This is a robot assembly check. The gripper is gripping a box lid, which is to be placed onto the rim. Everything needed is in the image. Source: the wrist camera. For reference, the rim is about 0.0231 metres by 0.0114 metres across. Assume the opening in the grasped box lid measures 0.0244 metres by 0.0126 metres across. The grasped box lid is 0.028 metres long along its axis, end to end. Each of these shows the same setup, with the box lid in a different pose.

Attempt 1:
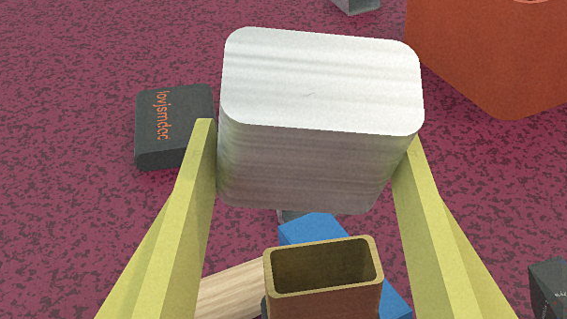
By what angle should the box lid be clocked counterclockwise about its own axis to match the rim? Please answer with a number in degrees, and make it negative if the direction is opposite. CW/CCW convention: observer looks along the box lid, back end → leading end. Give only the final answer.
+9

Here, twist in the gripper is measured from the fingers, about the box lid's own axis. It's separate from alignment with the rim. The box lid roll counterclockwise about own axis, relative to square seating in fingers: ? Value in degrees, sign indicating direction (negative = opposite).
-1
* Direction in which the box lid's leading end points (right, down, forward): [-0.13, 0.51, 0.85]

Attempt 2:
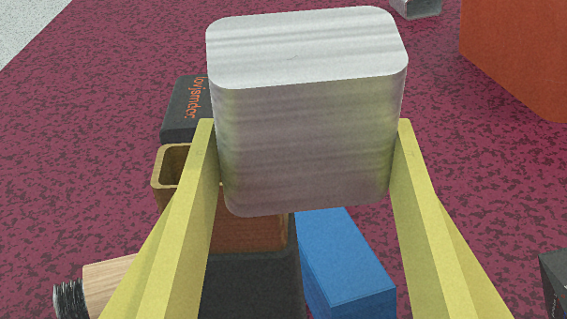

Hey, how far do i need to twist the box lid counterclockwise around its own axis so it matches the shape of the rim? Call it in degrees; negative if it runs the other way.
-8

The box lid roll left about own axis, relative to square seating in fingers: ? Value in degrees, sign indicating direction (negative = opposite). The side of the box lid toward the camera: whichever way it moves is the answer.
-8
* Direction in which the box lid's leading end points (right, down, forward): [0.00, 0.71, 0.71]

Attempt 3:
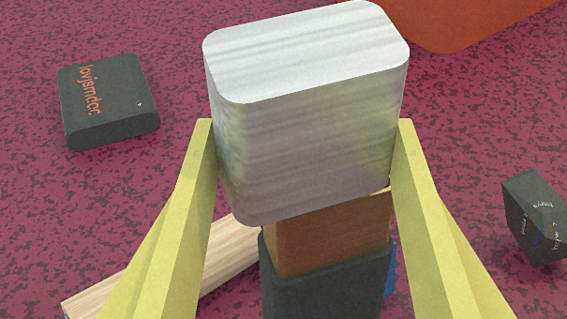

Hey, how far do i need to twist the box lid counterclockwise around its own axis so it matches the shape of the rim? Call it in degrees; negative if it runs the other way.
0

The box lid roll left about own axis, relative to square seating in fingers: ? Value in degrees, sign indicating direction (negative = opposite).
-19
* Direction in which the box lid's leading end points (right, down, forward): [0.00, 0.69, 0.72]

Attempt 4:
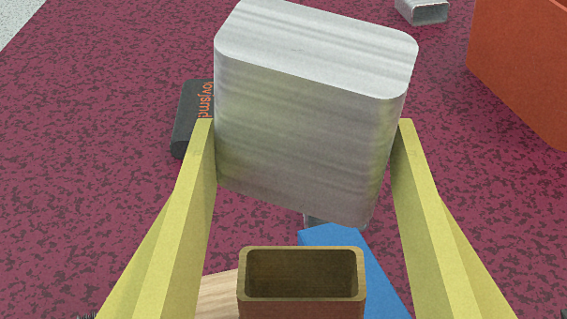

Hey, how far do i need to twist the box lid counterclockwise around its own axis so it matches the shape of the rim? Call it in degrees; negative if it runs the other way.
+18

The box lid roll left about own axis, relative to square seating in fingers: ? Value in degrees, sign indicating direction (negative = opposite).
+18
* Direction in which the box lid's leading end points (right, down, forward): [-0.09, 0.72, 0.69]

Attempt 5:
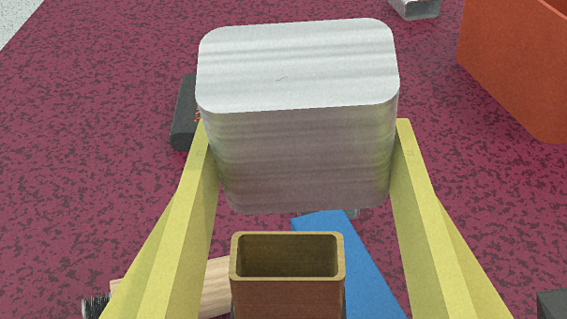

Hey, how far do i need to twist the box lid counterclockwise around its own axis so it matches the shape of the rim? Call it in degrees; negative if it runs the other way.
-1

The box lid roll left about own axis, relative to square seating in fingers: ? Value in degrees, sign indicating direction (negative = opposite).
-2
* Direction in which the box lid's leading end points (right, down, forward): [0.06, 0.60, 0.80]

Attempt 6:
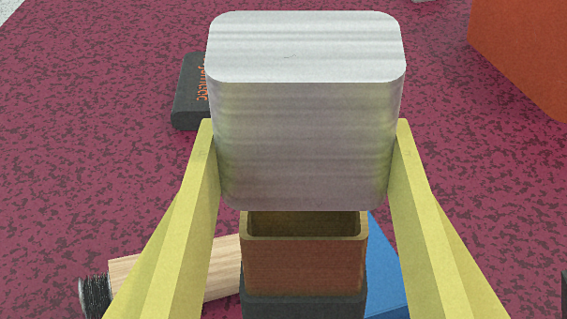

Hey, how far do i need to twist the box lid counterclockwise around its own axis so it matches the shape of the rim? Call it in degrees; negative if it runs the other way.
0

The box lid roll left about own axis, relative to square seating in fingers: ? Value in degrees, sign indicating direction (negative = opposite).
0
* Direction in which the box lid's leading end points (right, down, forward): [0.00, 0.71, 0.71]

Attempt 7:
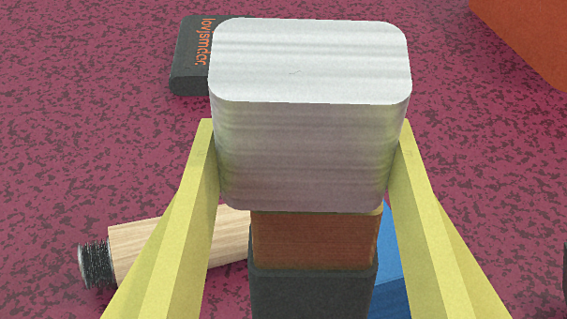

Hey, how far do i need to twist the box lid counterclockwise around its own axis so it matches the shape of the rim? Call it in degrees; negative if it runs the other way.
0

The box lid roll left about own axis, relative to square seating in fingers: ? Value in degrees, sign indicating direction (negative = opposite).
0
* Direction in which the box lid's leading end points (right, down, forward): [-0.03, 0.63, 0.78]

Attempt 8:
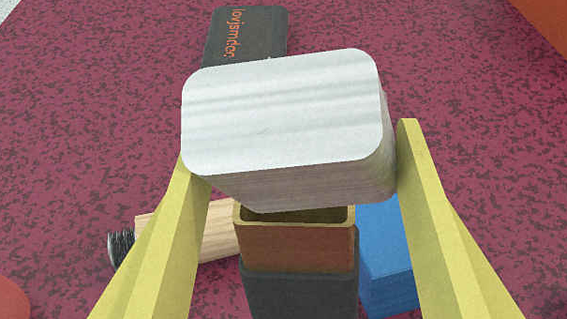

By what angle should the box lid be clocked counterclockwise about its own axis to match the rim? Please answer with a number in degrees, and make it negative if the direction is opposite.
-3

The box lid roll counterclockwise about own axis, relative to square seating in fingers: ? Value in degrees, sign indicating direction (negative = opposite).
+3
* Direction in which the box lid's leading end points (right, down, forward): [0.21, 0.33, 0.92]
